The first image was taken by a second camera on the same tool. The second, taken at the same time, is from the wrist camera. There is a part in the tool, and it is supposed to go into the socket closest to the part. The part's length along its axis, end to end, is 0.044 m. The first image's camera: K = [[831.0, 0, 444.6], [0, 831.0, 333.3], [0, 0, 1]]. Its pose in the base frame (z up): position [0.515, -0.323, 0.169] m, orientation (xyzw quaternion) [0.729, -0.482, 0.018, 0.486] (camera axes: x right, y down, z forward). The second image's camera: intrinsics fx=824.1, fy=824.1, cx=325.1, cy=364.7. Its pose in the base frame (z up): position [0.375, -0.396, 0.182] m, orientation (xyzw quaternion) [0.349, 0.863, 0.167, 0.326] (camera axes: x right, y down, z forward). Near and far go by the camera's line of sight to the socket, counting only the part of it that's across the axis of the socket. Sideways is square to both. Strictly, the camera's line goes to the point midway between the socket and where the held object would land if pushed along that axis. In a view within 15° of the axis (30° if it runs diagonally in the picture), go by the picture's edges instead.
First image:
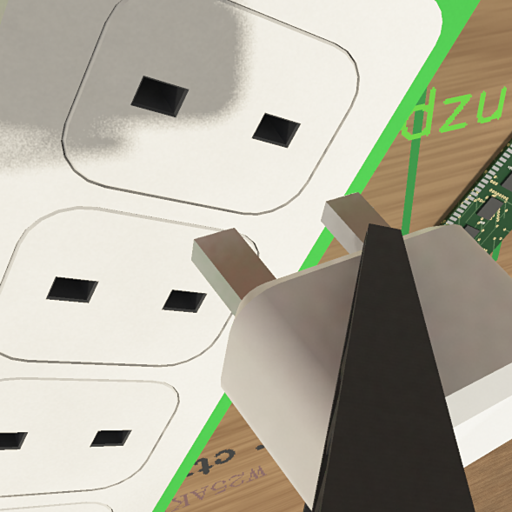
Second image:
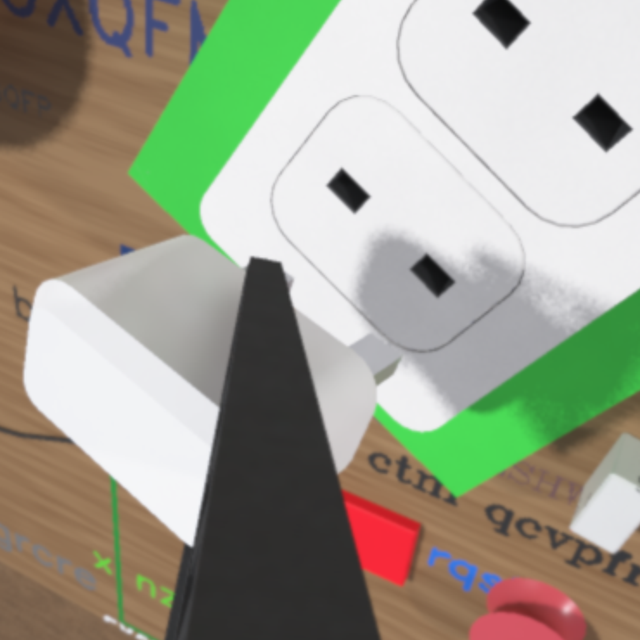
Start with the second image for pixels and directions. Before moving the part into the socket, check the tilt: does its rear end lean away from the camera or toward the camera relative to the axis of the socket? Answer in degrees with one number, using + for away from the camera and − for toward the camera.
-1
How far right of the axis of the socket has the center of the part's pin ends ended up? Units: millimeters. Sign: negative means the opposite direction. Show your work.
Tip at [330, 313], socket at [390, 233]
Gap along the axis ≈ 28.9 mm
Pushed straight in, it lands at [399, 240]
Its miss has a component of 10.9 px right
Scale that way ≈ 5.42 px/mm
Offset = 10.9 / 5.42 = 2.0 mm
So: 2.0
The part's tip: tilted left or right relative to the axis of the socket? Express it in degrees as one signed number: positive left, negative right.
-12
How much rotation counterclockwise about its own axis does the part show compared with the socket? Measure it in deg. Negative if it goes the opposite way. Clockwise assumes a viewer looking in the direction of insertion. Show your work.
Across its tip, its midline runs from [264, 266] to [399, 364]
Matched to the socket, that would run from [276, 244] to [384, 384]
So it's rolled about 21° counterclockwise
So: 21
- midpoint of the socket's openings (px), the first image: [221, 115]
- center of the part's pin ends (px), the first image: [277, 221]
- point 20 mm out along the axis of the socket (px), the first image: [267, 186]
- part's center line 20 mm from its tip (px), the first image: [357, 315]
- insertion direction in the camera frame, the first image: [-0.49, -0.69, 0.53]
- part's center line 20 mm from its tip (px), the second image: [248, 357]
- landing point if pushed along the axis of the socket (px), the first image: [210, 113]
